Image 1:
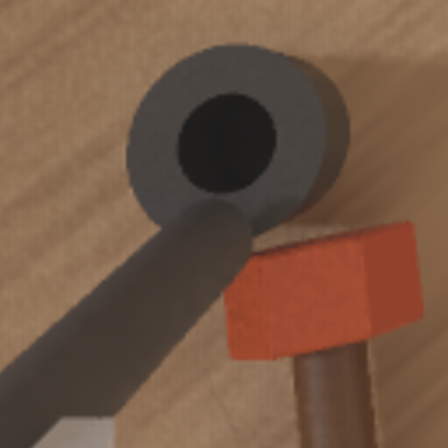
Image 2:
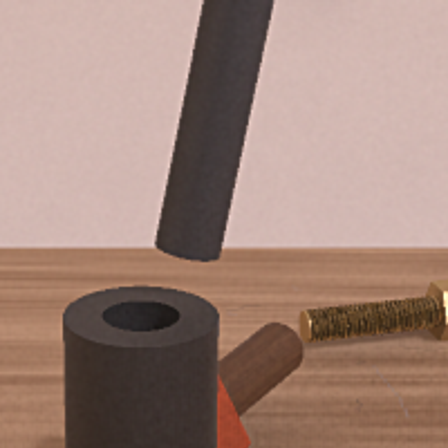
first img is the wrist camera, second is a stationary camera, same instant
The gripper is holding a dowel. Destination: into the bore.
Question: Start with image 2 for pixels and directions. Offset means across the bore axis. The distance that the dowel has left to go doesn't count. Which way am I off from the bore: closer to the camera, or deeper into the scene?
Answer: Deeper into the scene.
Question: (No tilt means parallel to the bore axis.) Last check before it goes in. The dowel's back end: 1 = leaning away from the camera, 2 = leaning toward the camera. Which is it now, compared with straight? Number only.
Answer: 1
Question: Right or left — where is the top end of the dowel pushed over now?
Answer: It is pushed over to the right.
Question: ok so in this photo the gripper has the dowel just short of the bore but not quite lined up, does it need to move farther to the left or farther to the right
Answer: farther to the left
